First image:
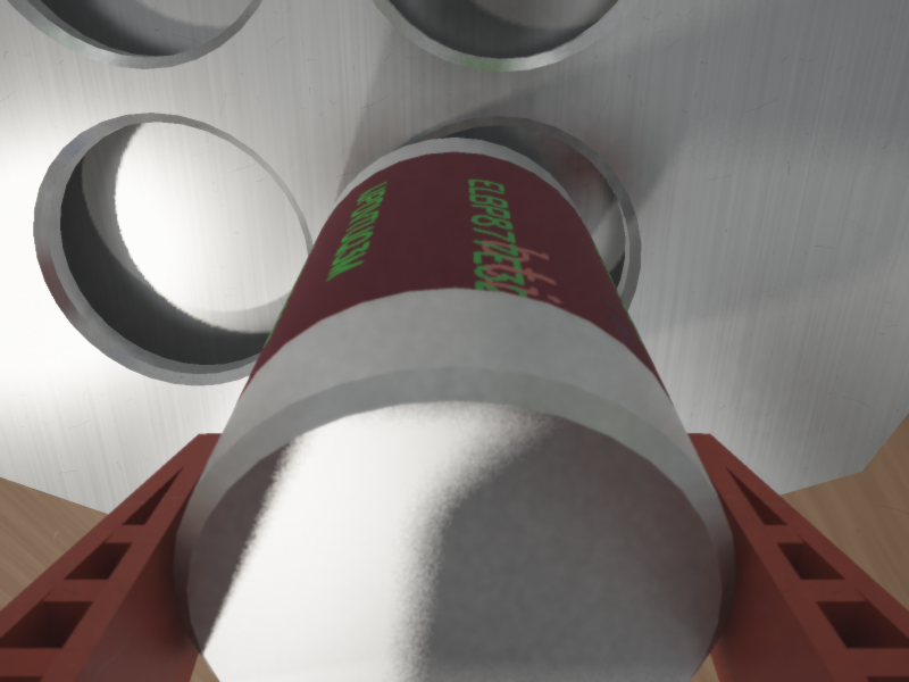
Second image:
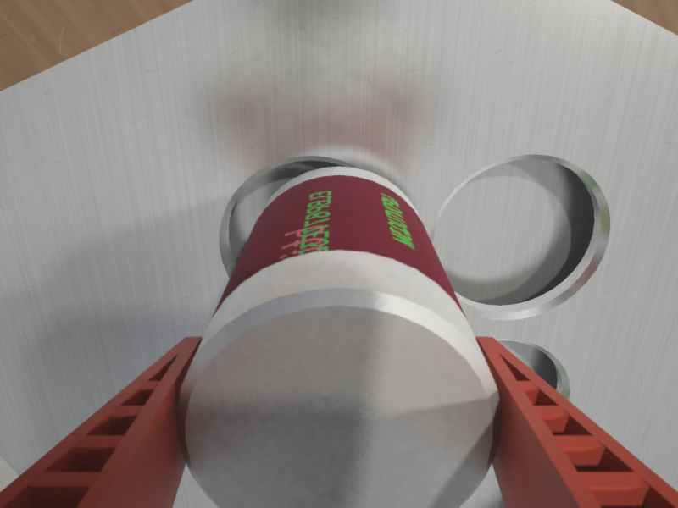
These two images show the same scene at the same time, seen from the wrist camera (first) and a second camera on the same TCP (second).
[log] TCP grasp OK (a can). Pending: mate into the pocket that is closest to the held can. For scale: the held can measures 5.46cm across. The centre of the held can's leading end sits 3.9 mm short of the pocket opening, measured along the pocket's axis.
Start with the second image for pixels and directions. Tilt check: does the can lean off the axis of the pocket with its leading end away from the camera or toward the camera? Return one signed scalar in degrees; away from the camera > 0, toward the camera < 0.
4

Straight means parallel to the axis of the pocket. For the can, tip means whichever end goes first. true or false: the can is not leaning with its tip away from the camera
false

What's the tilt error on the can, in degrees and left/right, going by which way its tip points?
2° right
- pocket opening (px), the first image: (496, 265)
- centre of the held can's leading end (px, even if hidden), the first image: (454, 271)
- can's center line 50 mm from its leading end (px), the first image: (454, 408)
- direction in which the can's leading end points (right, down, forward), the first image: [0.00, -0.47, 0.88]
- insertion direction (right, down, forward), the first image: [0.04, -0.41, 0.91]
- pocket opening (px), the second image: (312, 246)
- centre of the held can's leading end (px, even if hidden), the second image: (339, 250)
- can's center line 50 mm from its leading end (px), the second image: (339, 329)
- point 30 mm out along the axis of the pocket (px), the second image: (311, 292)
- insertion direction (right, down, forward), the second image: [-0.04, -0.44, 0.90]
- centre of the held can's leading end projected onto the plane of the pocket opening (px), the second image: (338, 245)
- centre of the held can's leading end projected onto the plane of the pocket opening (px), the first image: (455, 265)
